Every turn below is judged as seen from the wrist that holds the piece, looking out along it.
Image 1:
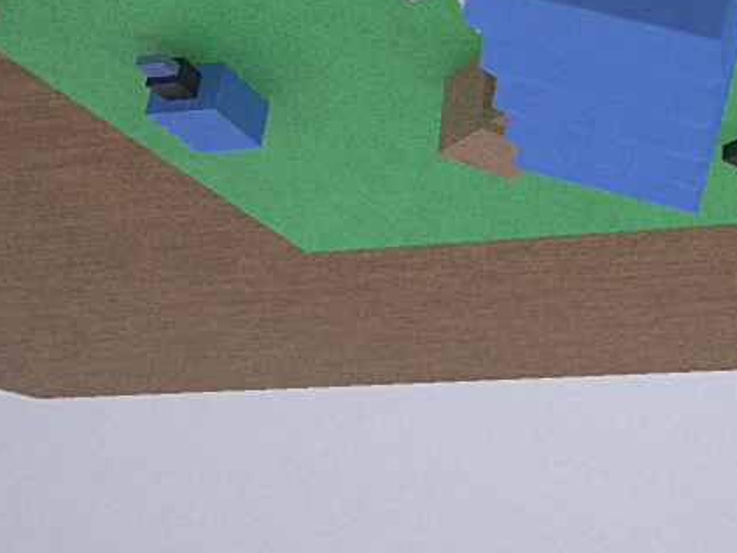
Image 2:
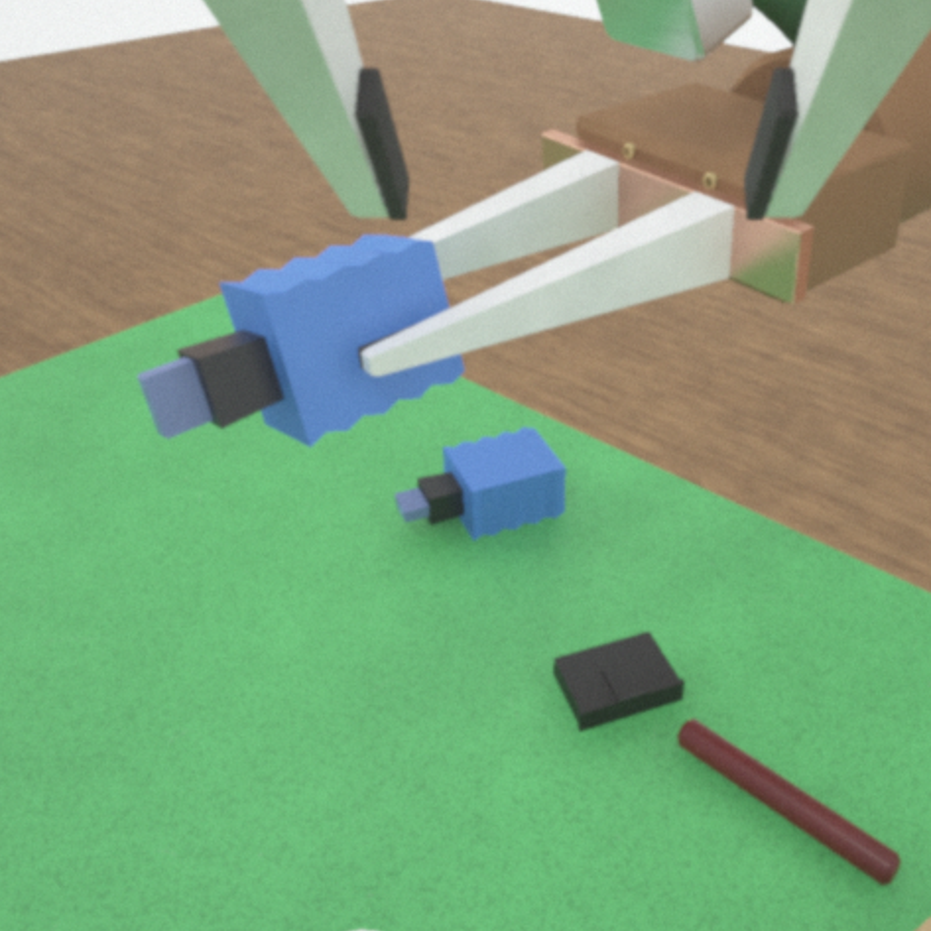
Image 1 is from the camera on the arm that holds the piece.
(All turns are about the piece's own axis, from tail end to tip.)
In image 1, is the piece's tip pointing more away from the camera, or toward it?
away

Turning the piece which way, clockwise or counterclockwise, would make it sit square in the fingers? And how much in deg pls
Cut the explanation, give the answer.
counterclockwise, 15°

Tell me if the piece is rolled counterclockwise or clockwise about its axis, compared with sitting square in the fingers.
clockwise
